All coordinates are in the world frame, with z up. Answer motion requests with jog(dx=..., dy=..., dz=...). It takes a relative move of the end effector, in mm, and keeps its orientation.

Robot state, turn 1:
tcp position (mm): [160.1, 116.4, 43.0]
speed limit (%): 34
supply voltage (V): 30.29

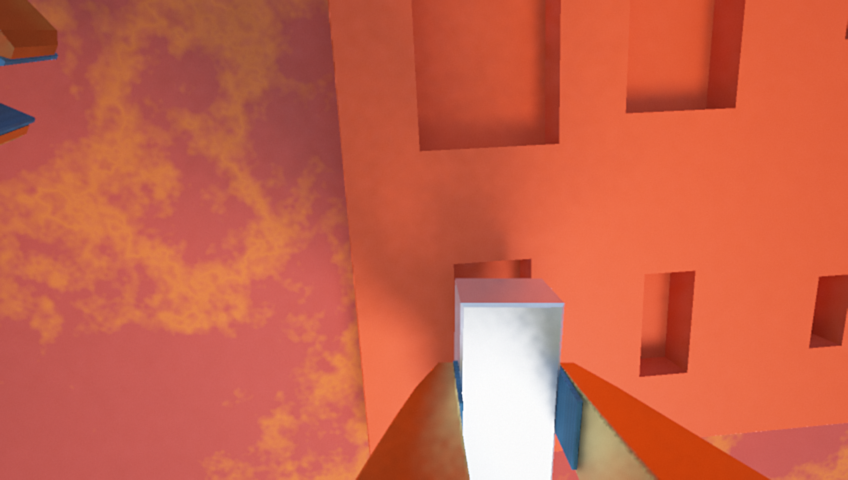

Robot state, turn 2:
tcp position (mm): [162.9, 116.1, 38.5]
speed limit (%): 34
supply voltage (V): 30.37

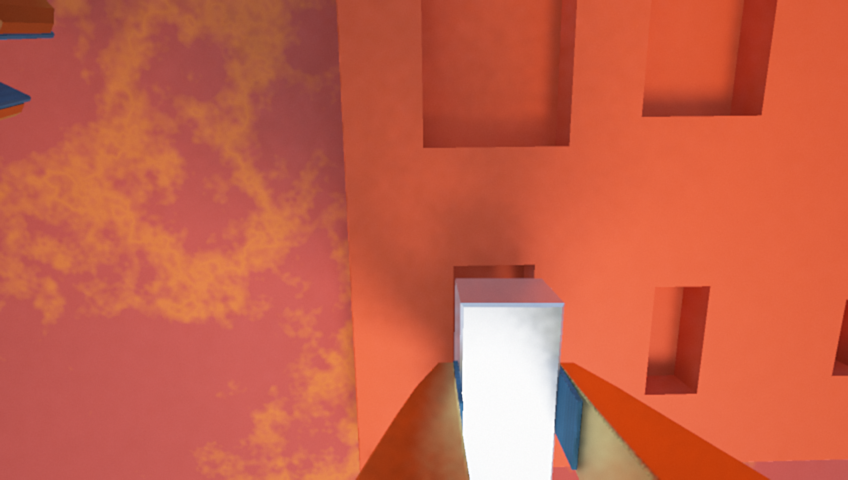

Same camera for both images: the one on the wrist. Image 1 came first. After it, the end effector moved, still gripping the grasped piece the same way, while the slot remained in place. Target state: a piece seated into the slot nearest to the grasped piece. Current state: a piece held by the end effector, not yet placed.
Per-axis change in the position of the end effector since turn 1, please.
[2.8, -0.3, -4.5]

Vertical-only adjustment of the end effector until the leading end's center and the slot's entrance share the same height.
jog(dx=0.0, dy=0.0, dz=-7.8)
